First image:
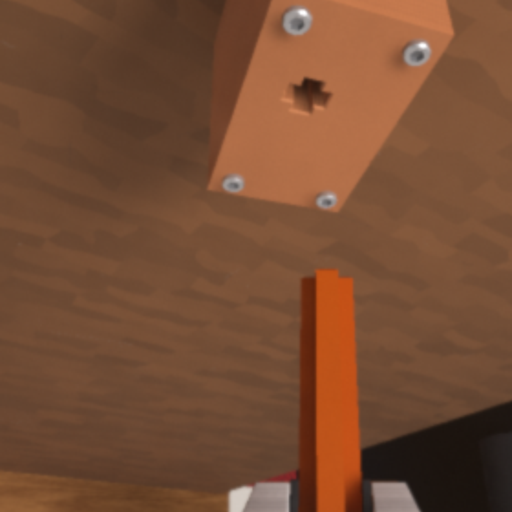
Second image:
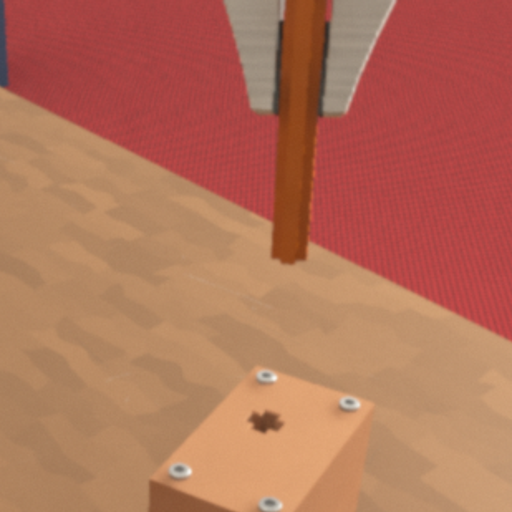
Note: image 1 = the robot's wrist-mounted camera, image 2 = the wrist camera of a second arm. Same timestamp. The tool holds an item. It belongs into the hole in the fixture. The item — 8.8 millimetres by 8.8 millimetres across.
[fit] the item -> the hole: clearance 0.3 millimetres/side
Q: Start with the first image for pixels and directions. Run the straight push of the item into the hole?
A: Not yet. Tilt the item's tail end 2° to the right and 3° away from the viewer, pivoting on its leading end. Turn it 20° clockwise, as seen from its tail end. Shift the item 1.7 mm to the left and 3.4 mm away from the viewer. Then push it straight in.
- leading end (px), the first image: [326, 281]
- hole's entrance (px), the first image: [306, 97]
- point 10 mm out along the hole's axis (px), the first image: [308, 132]
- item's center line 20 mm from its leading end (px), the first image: [328, 390]
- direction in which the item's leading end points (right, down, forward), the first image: [0.00, -0.84, 0.54]
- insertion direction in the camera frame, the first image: [-0.04, -0.87, 0.50]
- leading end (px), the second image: [289, 258]
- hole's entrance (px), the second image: [264, 421]
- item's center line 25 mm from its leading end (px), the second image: [295, 159]
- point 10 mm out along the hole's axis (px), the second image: [268, 390]
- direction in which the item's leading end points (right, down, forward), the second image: [0.03, 0.83, 0.55]
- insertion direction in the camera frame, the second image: [0.00, 0.80, 0.60]
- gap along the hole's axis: 47.3 mm
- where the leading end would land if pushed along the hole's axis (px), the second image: [271, 414]
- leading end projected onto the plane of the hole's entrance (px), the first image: [313, 84]
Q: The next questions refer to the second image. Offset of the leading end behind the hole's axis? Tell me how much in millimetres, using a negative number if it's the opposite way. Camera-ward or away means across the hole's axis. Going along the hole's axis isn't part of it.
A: 3.4
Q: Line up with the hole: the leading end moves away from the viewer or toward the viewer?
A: toward
